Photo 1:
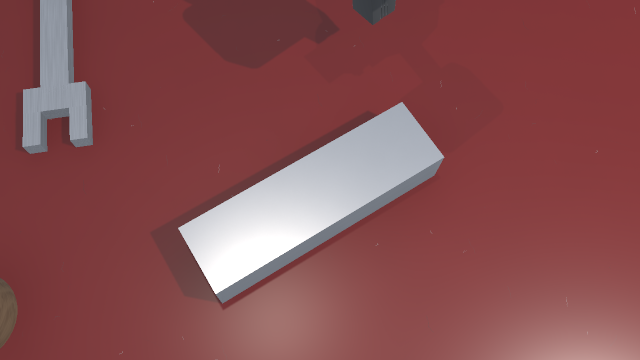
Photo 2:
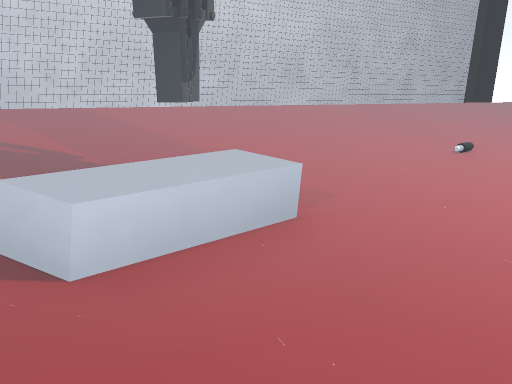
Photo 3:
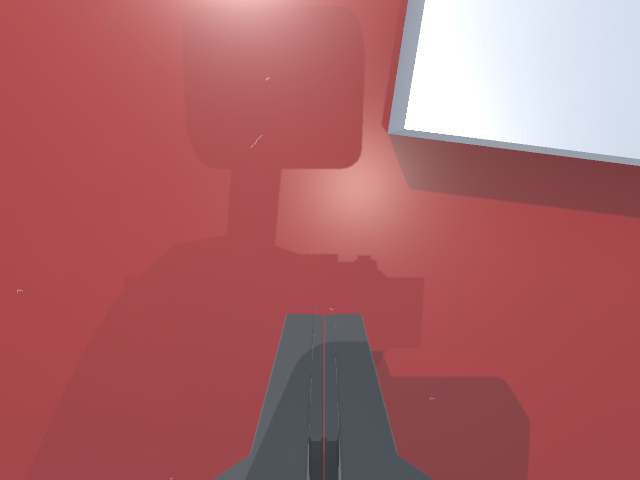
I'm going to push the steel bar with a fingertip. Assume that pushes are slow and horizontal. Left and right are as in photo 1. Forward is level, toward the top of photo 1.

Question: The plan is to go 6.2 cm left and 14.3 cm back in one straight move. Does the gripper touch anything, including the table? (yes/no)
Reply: no
